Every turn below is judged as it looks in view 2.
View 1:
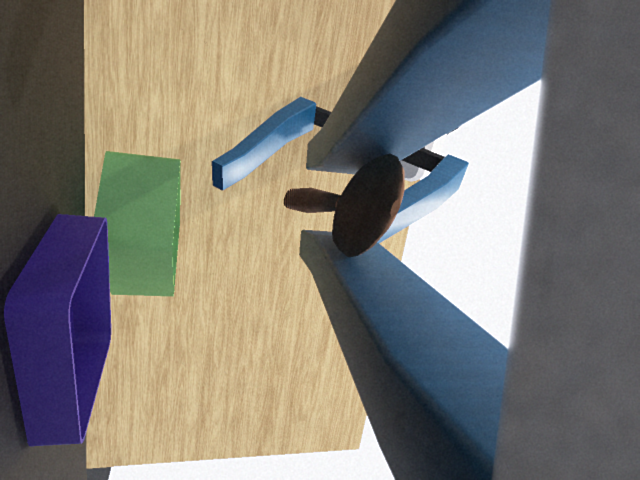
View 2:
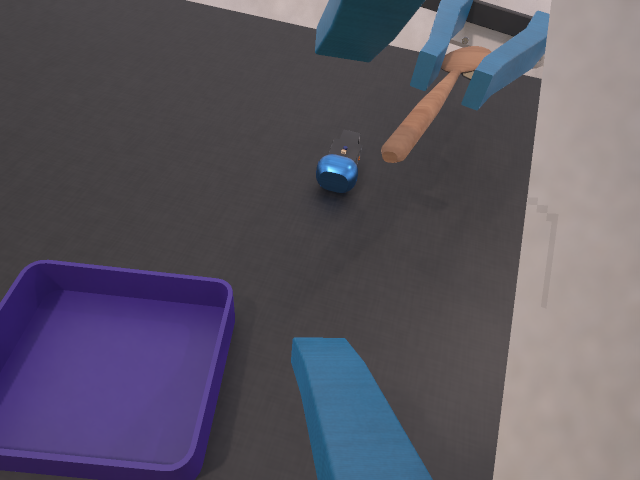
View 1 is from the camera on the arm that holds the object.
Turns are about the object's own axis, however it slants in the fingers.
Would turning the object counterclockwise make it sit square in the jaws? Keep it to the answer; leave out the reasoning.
no
